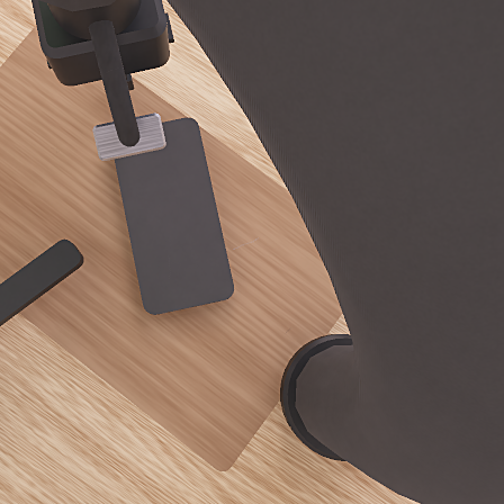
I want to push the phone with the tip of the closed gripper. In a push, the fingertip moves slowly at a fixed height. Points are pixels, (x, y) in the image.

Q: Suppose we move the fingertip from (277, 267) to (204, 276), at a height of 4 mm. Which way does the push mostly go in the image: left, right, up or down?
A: left

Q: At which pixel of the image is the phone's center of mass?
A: (171, 214)

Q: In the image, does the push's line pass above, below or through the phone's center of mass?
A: Below it

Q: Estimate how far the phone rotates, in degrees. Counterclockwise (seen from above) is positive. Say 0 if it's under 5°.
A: -16
